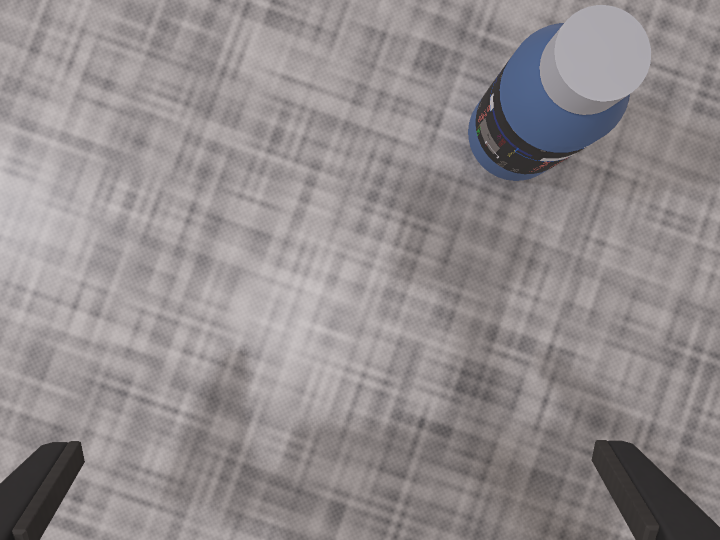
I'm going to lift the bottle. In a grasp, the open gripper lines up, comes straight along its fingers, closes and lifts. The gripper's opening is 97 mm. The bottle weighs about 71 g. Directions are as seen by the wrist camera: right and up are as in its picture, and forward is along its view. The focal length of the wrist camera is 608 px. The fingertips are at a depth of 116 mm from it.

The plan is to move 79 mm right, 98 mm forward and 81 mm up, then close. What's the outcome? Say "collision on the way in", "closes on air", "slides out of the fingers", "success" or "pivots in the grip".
slides out of the fingers

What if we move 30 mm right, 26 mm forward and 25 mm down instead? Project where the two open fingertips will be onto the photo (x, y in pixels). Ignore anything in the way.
[262, 525] and [676, 522]

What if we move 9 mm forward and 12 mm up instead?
[103, 377] and [576, 377]

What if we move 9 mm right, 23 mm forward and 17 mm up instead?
[168, 346] and [592, 347]

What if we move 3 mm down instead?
[83, 465] and [592, 463]

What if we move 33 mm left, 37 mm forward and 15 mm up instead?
[18, 346] and [407, 347]
